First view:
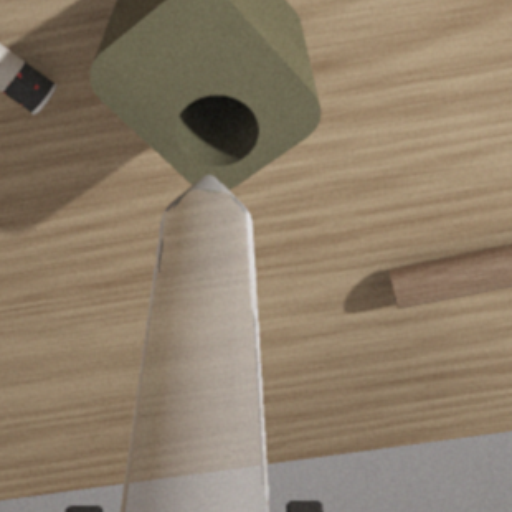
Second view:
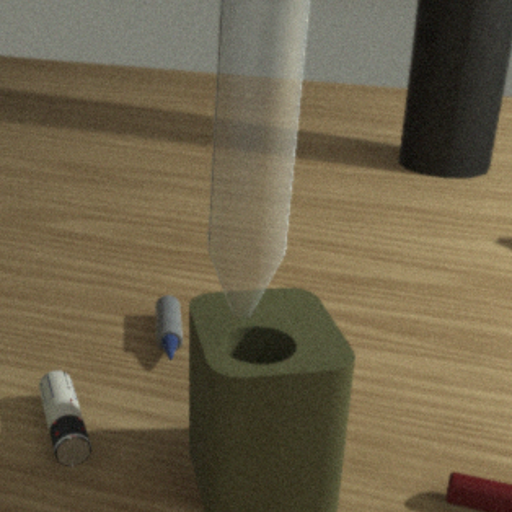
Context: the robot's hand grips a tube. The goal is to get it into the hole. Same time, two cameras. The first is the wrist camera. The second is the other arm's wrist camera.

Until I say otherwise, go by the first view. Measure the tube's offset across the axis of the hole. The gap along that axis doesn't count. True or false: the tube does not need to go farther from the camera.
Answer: True
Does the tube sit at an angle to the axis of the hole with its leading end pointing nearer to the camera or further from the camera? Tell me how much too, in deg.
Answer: Further, 4°
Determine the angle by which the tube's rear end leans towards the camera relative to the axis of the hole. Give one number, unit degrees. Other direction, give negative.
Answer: 4
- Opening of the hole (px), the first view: [217, 131]
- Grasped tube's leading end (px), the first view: [208, 184]
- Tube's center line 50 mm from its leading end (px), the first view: [203, 303]
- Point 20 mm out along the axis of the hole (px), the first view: [216, 169]
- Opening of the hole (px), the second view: [258, 344]
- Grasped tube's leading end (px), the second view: [241, 313]
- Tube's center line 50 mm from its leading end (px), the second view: [253, 159]
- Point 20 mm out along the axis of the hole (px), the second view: [261, 291]
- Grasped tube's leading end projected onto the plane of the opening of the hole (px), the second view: [240, 353]
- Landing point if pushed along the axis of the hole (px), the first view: [209, 155]
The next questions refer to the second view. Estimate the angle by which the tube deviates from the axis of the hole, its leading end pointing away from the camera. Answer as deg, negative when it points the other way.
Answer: -3
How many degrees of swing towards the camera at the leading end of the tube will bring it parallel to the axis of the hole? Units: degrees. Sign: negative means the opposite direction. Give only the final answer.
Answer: -3
